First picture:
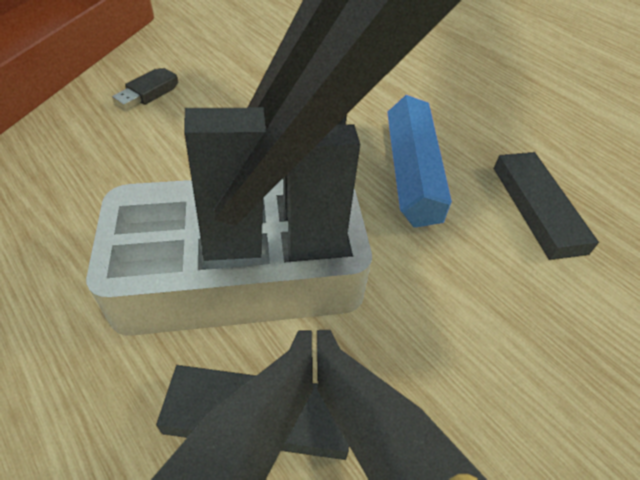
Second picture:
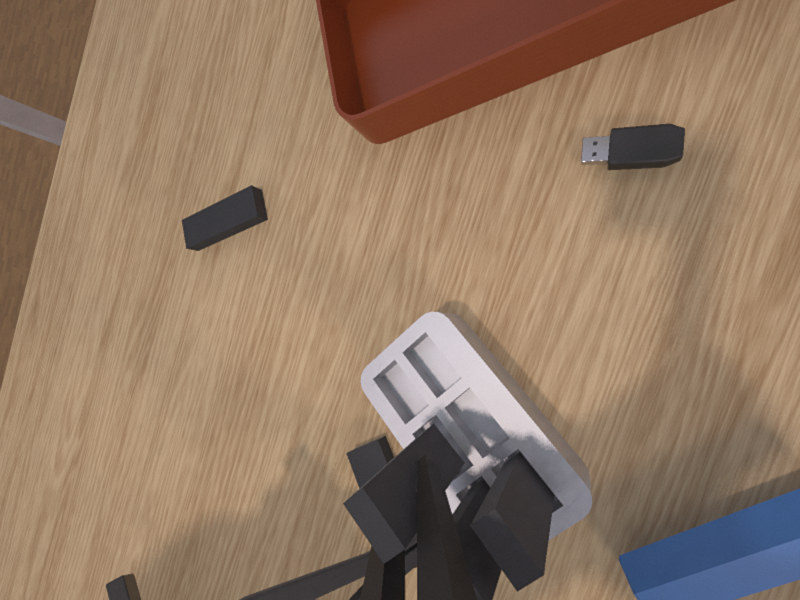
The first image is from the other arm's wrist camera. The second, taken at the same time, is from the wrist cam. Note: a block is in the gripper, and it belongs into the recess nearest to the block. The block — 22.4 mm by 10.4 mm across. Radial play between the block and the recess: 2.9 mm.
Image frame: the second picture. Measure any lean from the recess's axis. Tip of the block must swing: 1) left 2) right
1
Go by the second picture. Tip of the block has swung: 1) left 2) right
2
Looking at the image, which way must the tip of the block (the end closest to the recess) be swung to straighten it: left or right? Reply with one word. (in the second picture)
left
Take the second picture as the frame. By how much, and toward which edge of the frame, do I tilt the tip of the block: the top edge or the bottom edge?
6° toward the bottom edge
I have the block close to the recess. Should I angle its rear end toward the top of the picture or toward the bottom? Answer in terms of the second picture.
Top
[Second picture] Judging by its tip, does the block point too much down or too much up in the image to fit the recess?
up
